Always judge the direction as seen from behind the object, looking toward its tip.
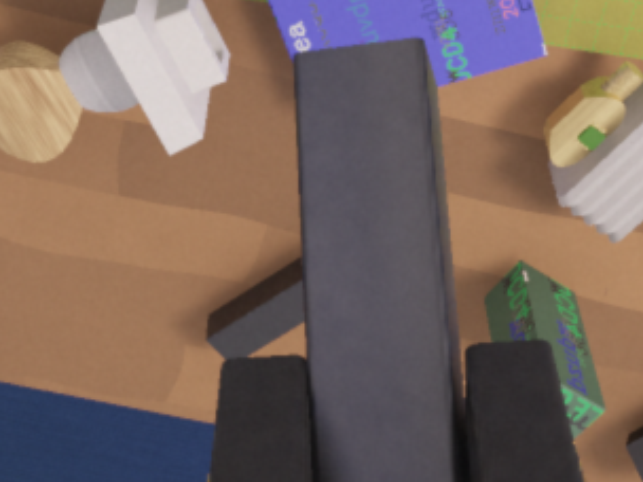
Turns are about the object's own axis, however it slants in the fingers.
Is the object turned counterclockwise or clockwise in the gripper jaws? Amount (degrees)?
Counterclockwise, 8°

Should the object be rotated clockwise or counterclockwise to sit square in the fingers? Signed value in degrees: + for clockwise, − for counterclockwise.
+8
